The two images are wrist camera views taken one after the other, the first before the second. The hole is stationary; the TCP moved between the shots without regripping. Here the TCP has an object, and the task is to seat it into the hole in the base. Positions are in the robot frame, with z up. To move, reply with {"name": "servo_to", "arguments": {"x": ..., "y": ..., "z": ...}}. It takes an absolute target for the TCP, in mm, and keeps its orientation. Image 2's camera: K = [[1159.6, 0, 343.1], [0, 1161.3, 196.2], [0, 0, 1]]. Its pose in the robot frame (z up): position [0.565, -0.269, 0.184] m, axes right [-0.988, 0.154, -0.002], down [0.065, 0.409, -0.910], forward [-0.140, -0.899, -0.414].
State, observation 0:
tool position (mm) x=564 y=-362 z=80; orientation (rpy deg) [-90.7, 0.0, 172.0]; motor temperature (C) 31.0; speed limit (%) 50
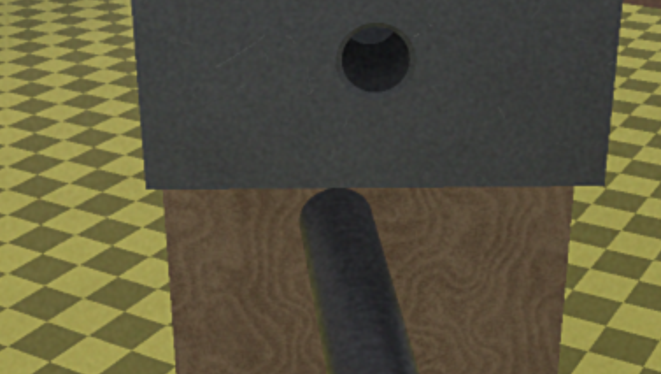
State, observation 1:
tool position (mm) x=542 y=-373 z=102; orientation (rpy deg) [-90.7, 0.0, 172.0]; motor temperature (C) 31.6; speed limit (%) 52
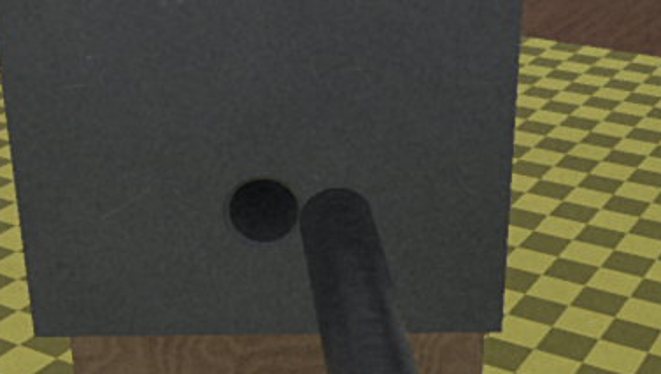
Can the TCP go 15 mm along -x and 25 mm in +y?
{"name": "servo_to", "arguments": {"x": 527, "y": -348, "z": 102}}
